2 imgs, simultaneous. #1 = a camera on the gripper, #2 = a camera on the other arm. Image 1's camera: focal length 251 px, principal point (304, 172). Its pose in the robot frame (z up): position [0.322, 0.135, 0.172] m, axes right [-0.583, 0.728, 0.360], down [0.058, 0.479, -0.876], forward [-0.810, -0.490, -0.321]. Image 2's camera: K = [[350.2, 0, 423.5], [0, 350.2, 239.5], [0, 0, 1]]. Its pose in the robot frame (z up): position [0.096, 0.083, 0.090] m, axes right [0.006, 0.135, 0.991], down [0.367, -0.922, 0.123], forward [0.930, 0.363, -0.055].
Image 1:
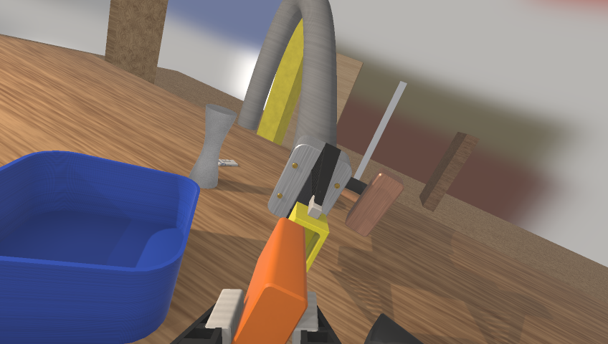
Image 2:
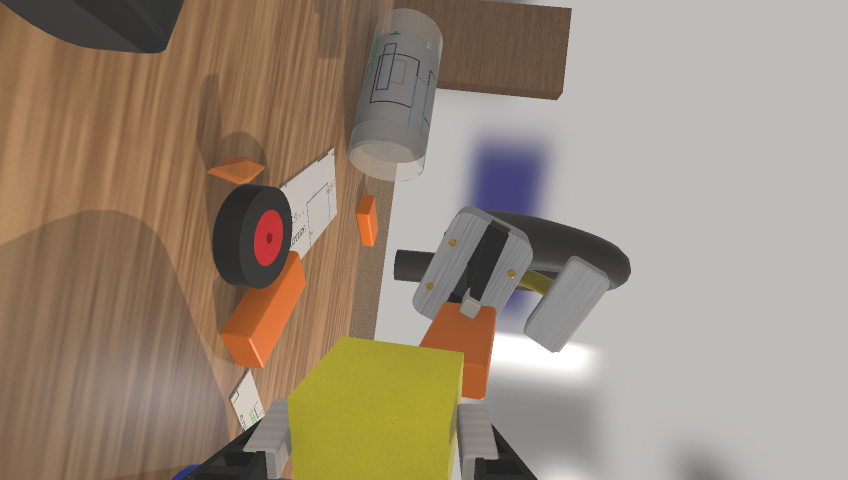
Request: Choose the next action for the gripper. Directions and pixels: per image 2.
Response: Tilt the gripped workpiece's back end 3° left, pivoting on its leading end. Move the gripped workpiece 14.0 mm left and 11.1 mm towards the camera. Then guide it straight in.
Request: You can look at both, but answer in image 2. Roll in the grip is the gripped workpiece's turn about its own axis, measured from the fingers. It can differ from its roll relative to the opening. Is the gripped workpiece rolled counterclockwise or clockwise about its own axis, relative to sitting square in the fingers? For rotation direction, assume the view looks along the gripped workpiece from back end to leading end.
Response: clockwise
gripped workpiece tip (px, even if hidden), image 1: (281, 245)
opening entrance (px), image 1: (299, 250)
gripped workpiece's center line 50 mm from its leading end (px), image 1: (267, 321)
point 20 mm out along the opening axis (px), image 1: (298, 270)
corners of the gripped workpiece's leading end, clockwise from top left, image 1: (282, 216), (305, 228), (280, 272), (258, 261)
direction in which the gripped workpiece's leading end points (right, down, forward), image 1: [-0.01, -0.16, 0.99]
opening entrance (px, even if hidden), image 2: (401, 377)
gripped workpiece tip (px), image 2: (447, 378)
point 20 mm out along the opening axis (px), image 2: (416, 343)
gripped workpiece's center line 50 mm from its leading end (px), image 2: (467, 319)
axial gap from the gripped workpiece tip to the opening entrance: 23.3 mm
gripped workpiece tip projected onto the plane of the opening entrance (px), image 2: (435, 425)
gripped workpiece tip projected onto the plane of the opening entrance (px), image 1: (285, 225)
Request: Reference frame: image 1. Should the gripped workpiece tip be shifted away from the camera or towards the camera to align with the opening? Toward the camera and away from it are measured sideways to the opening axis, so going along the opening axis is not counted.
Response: away
